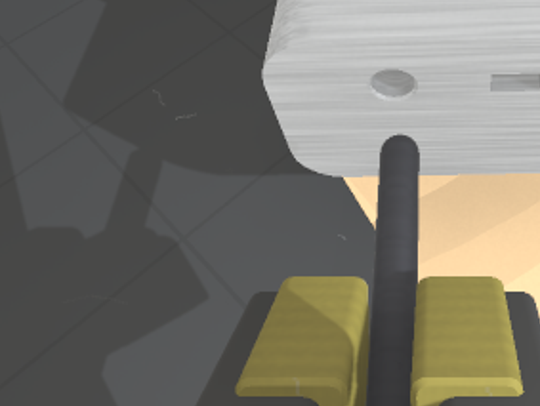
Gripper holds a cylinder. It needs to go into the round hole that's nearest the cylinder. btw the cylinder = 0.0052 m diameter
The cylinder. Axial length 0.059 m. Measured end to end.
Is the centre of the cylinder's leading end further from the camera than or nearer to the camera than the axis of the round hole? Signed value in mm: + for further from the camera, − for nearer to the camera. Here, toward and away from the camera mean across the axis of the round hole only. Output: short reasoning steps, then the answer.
Tip at (400, 138), round hole at (392, 85)
Gap along the axis ≈ 10.7 mm
Pushed straight in, it lands at (402, 77)
Its miss has a component of 8.9 px nearer to the camera
Scale that way ≈ 4.31 px/mm
Offset = 8.9 / 4.31 = 2.1 mm
Answer: -2.1

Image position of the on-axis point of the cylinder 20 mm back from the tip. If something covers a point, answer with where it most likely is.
(395, 281)

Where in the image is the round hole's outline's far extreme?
(392, 99)

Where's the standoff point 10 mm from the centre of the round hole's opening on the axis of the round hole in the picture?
(389, 142)

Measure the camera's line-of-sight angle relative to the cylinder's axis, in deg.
56

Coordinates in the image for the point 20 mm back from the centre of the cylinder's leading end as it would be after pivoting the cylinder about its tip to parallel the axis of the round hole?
(394, 280)

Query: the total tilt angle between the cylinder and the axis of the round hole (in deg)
1
